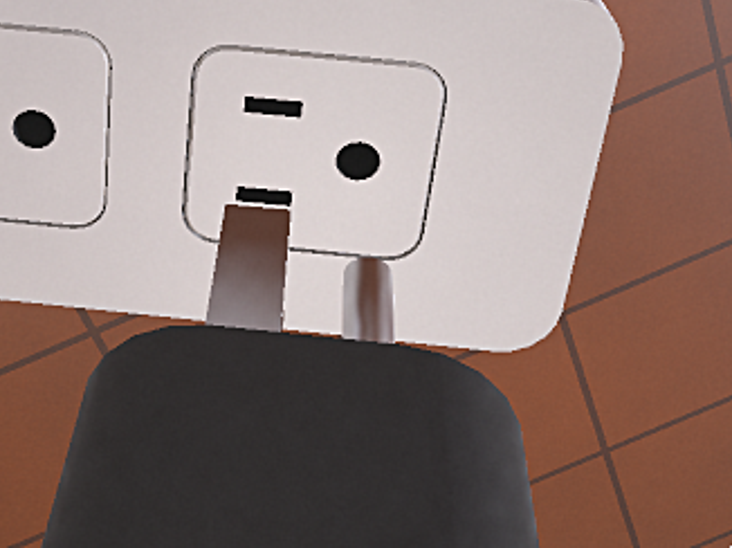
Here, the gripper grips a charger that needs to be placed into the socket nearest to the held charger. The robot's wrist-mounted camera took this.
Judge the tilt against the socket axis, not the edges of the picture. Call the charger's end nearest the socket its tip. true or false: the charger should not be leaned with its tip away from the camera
false

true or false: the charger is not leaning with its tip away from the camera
true

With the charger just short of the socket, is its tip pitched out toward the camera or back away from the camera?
Out toward the camera

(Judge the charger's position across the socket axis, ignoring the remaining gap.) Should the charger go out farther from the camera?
Yes

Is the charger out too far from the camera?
No

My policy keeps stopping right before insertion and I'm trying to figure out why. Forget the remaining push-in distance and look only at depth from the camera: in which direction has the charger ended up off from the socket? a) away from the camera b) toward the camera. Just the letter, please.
b

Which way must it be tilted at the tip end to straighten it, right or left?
left

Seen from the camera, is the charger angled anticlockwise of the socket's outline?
Yes
